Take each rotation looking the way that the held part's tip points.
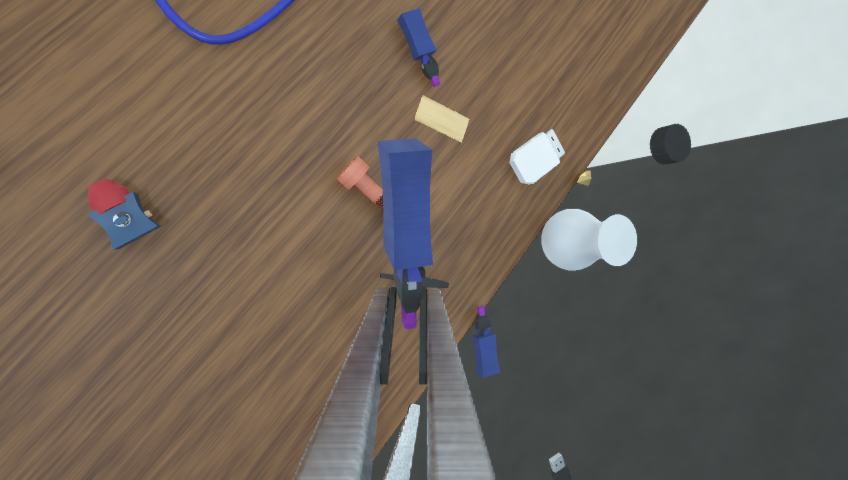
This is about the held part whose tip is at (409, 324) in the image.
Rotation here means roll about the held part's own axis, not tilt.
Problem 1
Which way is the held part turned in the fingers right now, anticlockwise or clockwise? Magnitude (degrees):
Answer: 16° anticlockwise
